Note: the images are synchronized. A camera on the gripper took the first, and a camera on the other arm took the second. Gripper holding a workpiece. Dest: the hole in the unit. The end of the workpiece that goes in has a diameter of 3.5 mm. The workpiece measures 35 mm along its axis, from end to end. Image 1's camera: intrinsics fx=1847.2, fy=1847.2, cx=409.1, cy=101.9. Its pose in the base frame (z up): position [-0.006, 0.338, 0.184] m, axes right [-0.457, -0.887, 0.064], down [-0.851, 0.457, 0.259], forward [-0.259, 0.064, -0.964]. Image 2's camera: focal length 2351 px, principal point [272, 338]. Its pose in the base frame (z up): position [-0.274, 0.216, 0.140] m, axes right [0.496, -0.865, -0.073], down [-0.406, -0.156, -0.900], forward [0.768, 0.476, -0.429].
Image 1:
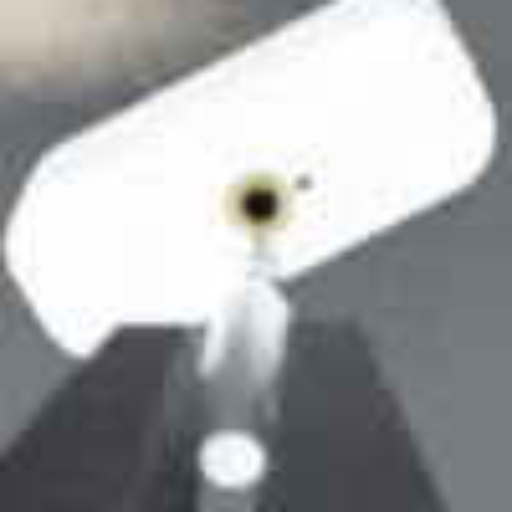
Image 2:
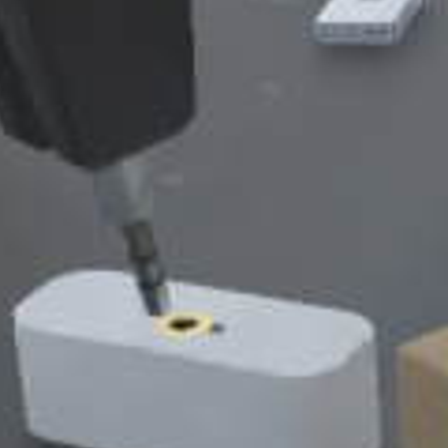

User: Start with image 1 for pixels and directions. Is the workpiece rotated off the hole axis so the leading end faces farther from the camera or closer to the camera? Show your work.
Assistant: If it were straight, the workpiece would be seen about 20° from end-on
It's seen about 28° from end-on
Its rear end leans 28 - 20 = 8° farther from the camera, so its leading end points closer to the camera
Final answer: closer

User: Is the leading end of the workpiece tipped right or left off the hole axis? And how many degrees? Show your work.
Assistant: Leading end at [264, 248]
30 mm back along its center line: [237, 425]
If it were straight, that would be at [259, 375]
The difference has a component of 20.8 px left
At about 12.64 px/mm, that's 20.8 / 12.64 = 1.6 mm
Its rear end leans asin(1.6 / 30) = 3° that way, so its leading end points right
Final answer: 3° right
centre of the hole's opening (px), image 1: [260, 205]
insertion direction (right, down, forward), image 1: [-0.06, -0.26, 0.96]
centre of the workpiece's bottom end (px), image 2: [159, 313]
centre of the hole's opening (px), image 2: [183, 324]
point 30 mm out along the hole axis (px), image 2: [161, 95]
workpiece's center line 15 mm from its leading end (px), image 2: [128, 204]
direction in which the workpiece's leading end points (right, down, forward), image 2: [0.23, 0.87, 0.44]
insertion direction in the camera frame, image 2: [0.07, 0.90, 0.43]
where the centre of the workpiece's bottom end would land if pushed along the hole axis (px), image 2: [161, 333]
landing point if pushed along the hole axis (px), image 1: [264, 239]

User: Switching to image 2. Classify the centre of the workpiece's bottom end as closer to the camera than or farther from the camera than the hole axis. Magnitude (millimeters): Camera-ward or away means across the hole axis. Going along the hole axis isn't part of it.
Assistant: 1.9 mm closer

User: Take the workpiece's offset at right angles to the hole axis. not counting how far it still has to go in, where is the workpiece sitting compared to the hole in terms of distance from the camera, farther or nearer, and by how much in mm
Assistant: nearer, 1.9 mm
